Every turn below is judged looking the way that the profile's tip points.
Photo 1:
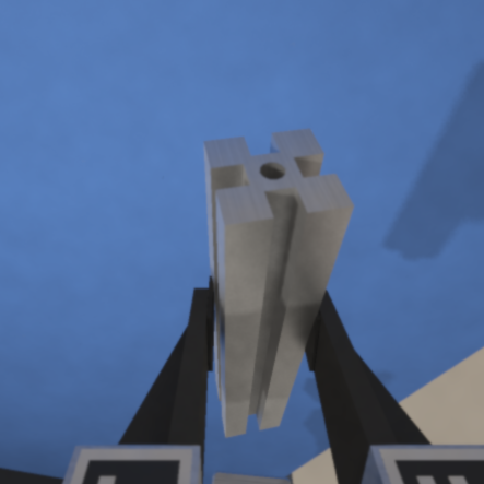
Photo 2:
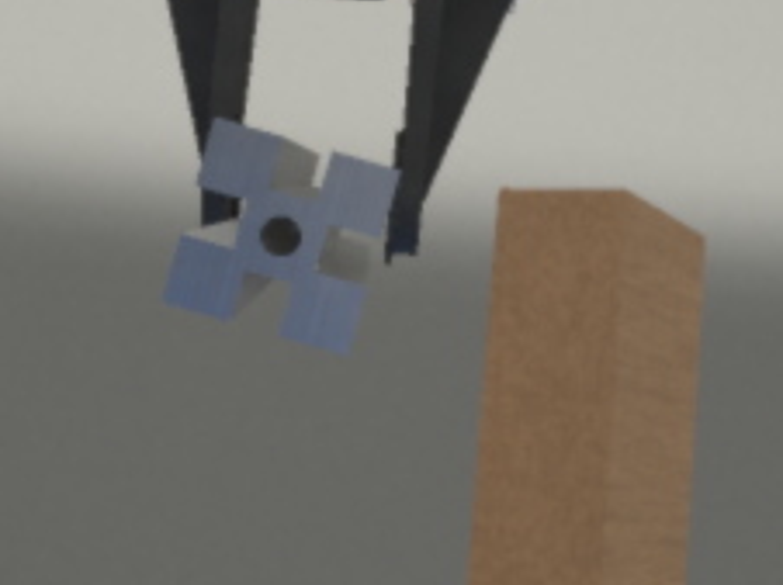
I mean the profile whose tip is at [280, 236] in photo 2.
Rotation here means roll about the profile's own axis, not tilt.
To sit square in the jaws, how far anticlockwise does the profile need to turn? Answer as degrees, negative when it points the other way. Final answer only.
-11
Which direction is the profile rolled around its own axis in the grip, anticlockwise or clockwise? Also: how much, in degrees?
11 degrees anticlockwise
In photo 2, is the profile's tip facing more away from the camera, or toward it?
Toward
